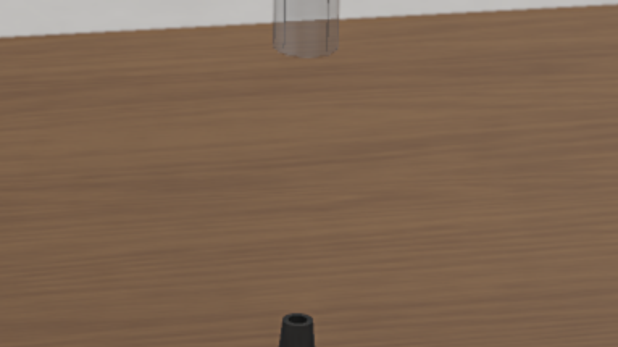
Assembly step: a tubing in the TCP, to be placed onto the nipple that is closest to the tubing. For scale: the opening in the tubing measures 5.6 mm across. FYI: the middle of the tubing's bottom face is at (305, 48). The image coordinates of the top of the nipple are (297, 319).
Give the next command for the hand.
Swing the tubing's tail end 3 degrees to the near side, pivoting on its leading end. Then guide it straight on.
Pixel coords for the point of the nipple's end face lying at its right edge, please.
(313, 320)
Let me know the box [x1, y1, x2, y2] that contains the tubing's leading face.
[272, 38, 338, 58]
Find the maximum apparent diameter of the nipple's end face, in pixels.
31
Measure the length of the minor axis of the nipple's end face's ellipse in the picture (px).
13
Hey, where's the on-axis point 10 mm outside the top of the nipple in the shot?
(300, 250)
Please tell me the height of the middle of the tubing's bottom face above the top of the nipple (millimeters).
38.1
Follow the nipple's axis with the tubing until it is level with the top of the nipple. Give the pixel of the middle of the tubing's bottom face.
(296, 319)
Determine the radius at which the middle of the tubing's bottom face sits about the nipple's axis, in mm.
0.1
